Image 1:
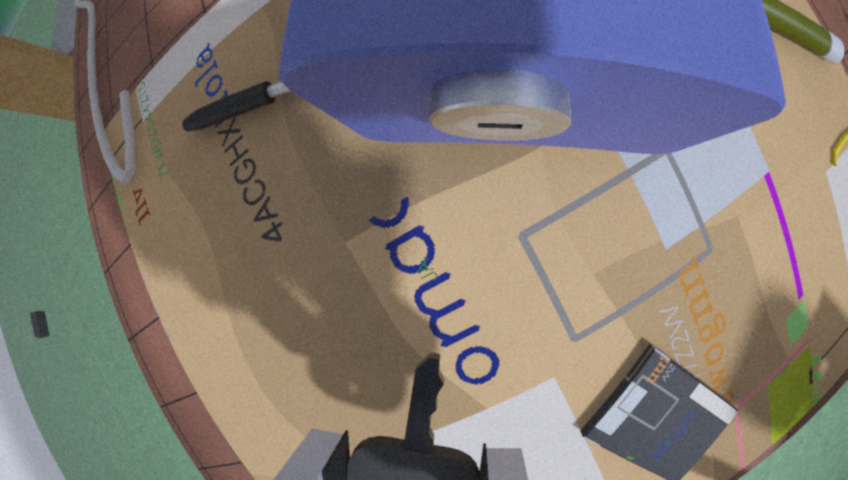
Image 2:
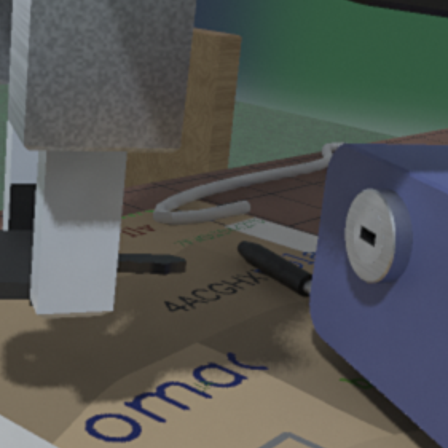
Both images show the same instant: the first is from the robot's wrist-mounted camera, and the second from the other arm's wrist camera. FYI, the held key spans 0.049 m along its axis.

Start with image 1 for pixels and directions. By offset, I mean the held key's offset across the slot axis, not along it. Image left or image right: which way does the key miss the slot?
Image left
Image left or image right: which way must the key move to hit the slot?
Image right
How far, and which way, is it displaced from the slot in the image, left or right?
9 mm left
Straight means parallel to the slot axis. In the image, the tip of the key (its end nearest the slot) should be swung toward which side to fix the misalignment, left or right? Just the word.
left
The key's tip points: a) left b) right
b
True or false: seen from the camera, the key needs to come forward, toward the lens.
True
